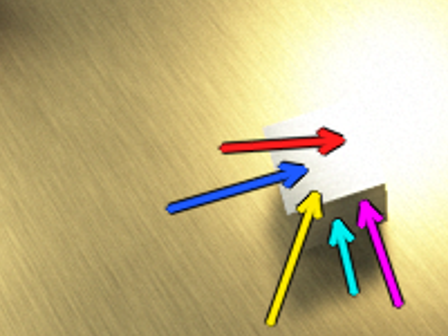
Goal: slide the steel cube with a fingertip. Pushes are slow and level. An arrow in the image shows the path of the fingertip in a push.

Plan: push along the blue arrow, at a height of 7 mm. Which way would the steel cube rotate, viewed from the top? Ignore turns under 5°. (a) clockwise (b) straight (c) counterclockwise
a
